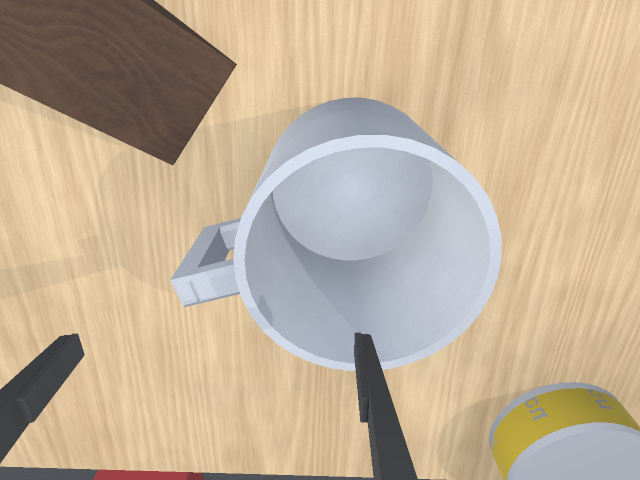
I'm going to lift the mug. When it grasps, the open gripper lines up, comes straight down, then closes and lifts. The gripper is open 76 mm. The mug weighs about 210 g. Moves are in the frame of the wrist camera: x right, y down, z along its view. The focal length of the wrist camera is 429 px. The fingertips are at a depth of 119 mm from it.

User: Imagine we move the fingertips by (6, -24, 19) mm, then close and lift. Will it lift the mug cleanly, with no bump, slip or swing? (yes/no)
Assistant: yes
